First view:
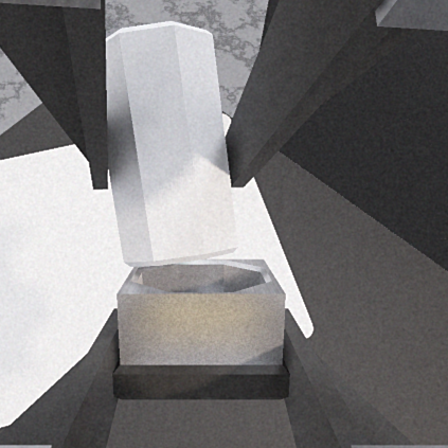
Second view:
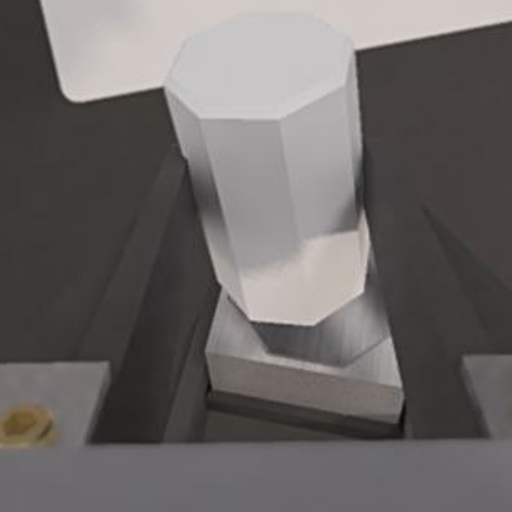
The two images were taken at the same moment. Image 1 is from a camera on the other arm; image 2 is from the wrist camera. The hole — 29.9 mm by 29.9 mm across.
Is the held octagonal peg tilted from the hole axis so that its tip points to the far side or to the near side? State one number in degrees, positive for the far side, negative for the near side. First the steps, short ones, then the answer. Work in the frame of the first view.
If it were straight, the held octagonal peg would be seen about 78° from end-on
It's seen about 85° from end-on
Its tail end leans 85 - 78 = 7° to the far side, so its tip points to the near side
Final answer: -7

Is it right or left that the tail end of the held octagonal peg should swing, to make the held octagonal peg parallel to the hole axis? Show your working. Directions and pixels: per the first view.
Tip at (182, 257)
30 mm back along its center line: (163, 125)
If it were straight, that would be at (180, 122)
The difference has a component of 18.0 px left
At about 4.53 px/mm, that's 18.0 / 4.53 = 4.0 mm
Its tail end leans asin(4.0 / 30) = 8° that way, so its tip points right
Final answer: Right

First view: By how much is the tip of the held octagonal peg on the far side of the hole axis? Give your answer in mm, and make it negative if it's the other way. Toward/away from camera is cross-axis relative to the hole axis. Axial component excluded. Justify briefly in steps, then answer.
The first view: tip at (182, 257), hole at (201, 273)
The second view: tip at (294, 266), hole at (318, 280)
Let g be the gap along the axis, d the offset away from the first view's camera, and s the offset to the right in the first view
s ≈ -4.4 mm
In the first view it looks 3.8 mm out along the axis: 0.97 g + 0.24 d = 3.8
In the second view it looks 2.3 mm out along the axis: 0.51 g + 0.86 d - 0.08 s = 2.3
Solving: g = 3.9 mm, d = -0.1 mm
Final answer: -0.1

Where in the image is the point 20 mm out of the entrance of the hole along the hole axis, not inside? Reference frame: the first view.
(201, 187)

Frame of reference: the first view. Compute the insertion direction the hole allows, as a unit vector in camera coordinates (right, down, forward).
[0.00, 0.96, 0.29]

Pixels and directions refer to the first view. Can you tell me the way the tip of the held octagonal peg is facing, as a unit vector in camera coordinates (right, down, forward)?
[0.13, 0.98, 0.17]

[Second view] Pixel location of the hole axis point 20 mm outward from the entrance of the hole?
(321, 217)

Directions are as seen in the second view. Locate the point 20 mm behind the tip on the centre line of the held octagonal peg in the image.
(281, 187)

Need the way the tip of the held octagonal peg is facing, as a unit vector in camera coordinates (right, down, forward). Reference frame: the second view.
[0.14, 0.78, 0.62]

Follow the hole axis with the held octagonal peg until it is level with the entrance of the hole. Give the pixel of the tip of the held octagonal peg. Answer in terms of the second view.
(294, 277)

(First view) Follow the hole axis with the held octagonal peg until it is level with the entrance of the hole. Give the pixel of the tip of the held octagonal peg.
(182, 274)

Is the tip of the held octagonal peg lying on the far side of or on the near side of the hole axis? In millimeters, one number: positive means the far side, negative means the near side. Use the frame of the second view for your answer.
0.4

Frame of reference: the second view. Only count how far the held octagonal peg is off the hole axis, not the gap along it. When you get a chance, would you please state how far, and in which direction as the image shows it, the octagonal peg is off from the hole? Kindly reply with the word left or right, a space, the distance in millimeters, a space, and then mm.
left 4.4 mm

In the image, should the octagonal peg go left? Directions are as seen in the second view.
No
